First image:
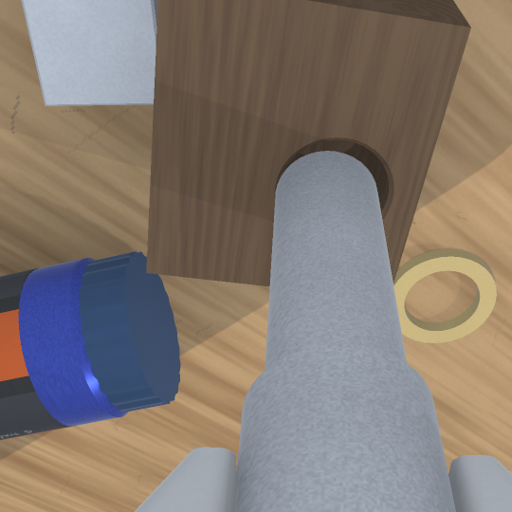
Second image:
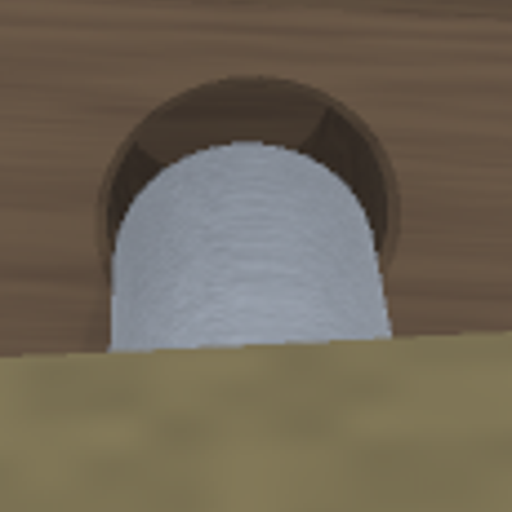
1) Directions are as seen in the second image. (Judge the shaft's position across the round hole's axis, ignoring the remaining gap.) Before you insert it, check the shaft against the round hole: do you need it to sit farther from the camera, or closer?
Closer

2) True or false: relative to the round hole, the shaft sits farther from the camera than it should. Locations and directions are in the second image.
True

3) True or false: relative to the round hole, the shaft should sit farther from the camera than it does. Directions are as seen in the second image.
False

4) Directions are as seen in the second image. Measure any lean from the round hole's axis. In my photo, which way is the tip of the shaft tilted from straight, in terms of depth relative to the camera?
Toward the camera

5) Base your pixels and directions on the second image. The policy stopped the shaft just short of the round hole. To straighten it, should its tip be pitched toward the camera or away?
Its tip should be pitched away from the camera.

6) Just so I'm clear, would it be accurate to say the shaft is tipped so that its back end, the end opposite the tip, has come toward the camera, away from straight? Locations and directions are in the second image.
No

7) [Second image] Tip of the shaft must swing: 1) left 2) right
1

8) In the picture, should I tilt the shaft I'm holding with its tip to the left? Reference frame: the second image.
Yes

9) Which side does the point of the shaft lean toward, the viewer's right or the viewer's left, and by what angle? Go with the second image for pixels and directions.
The viewer's right, 2°

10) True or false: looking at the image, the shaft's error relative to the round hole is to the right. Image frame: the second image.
False
